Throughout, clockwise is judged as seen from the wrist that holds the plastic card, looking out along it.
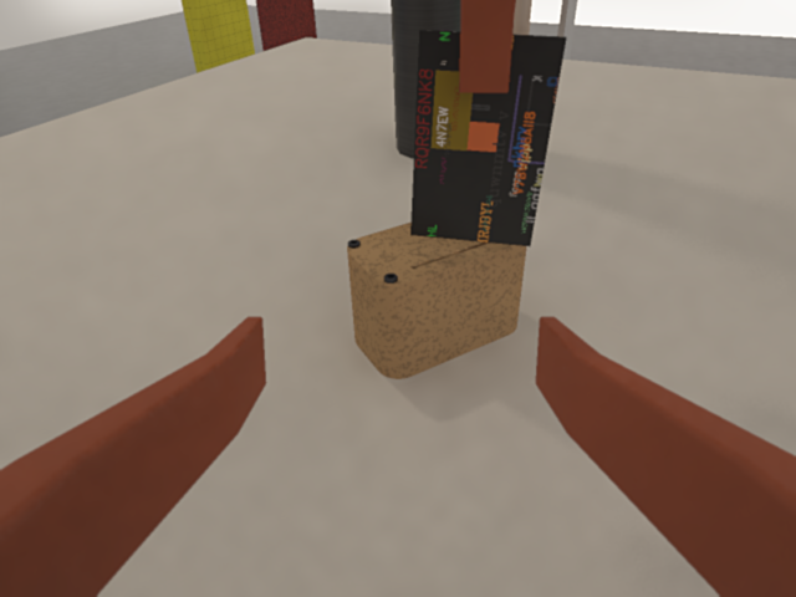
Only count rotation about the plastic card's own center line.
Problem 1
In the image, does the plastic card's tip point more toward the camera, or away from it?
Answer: Away

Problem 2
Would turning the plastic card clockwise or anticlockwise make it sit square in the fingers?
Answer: Anticlockwise

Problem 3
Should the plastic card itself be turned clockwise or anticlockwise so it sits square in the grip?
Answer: Anticlockwise
